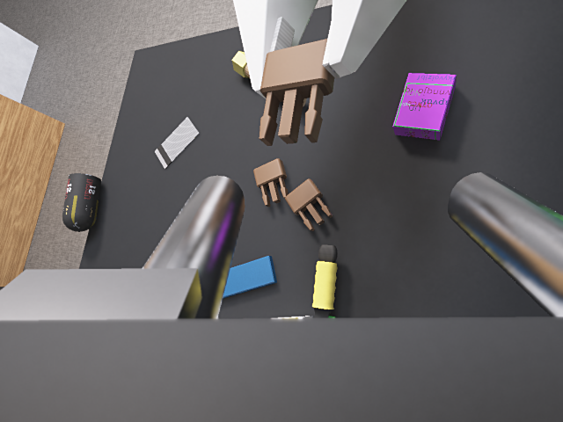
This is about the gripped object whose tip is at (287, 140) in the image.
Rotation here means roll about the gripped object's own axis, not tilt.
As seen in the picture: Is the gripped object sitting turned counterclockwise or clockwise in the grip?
clockwise
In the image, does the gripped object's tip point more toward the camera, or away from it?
toward
